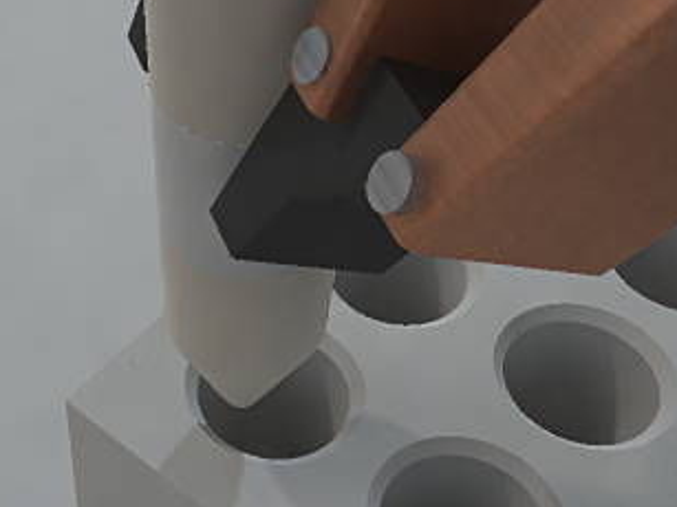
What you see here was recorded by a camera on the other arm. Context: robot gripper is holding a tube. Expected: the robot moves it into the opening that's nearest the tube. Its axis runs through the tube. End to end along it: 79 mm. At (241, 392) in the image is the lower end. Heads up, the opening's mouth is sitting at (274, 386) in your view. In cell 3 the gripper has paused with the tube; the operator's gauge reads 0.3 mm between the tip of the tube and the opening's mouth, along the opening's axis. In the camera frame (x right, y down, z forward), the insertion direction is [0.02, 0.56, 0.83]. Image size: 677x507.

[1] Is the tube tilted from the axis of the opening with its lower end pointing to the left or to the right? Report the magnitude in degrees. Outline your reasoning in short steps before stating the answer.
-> Lower end at (241, 392)
50 mm back along its center line: (253, 141)
If it were straight, that would be at (280, 134)
The difference has a component of 25.6 px to the left
At about 9.25 px/mm, that's 25.6 / 9.25 = 2.8 mm
Its tail end leans asin(2.8 / 50) = 3° that way, so its lower end points to the right
Answer: 3 deg right

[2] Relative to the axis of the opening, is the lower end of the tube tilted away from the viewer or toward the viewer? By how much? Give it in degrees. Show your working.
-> Lower end at (241, 392)
50 mm back along its center line: (253, 141)
If it were straight, that would be at (280, 134)
The difference has a component of 9.4 px toward the viewer
At about 6.3 px/mm, that's 9.4 / 6.3 = 1.5 mm
Its tail end leans asin(1.5 / 50) = 2° that way, so its lower end points away from the viewer
Answer: 2 deg away

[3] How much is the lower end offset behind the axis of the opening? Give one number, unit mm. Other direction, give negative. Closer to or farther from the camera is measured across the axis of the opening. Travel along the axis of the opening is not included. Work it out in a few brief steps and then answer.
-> Lower end at (241, 392), opening at (274, 386)
Gap along the axis ≈ 0.3 mm
Pushed straight in, it lands at (241, 393)
Its miss has a component of 12.3 px toward the viewer
Scale that way ≈ 5.45 px/mm
Offset = 12.3 / 5.45 = 2.3 mm
Answer: -2.3
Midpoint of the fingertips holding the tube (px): (249, 148)
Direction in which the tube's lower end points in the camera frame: [0.08, 0.55, 0.83]
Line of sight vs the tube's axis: 33 deg
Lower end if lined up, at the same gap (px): (274, 385)
